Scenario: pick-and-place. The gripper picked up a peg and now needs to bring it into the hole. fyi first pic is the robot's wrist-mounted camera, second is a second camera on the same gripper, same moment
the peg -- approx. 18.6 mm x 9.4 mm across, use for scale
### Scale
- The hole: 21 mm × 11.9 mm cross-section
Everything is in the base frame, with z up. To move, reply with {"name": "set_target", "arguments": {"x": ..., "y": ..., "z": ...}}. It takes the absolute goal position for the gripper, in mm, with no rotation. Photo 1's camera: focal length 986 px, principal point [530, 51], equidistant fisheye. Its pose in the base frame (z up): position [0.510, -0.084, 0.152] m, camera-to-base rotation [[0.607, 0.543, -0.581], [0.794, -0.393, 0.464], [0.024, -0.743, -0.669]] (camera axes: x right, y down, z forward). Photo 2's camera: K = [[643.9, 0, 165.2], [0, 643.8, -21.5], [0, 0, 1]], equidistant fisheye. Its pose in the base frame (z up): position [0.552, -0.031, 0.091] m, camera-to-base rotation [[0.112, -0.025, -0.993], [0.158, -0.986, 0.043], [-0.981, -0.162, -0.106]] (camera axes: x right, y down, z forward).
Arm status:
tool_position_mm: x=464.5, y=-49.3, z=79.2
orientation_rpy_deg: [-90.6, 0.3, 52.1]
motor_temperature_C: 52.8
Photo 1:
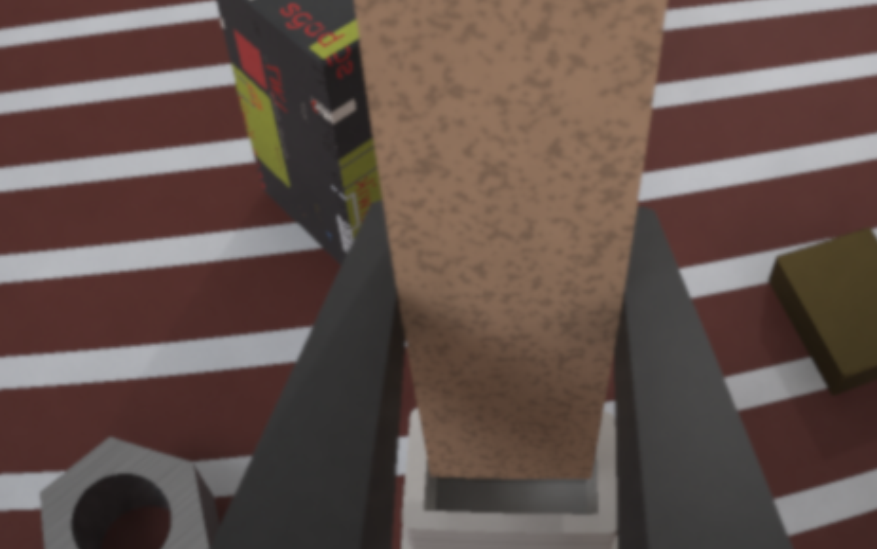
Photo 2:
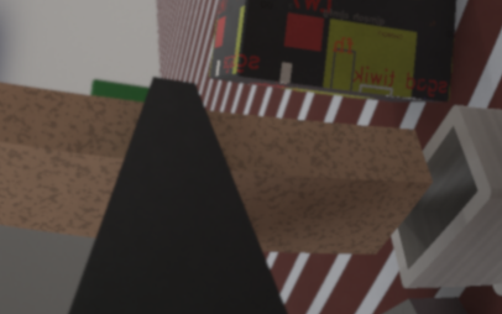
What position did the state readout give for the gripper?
x=464.5, y=-49.3, z=79.2

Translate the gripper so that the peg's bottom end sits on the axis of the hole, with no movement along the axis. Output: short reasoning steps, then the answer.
Now at x=464.5, y=-49.3, z=79.2
Move by x=0.8, y=-0.5, z=0.0
x: 464.5 + 0.8 = 465.3
y: -49.3 - 0.5 = -49.8
z: 79.2 + 0.0 = 79.2
So: {"name": "set_target", "arguments": {"x": 465.3, "y": -49.8, "z": 79.2}}
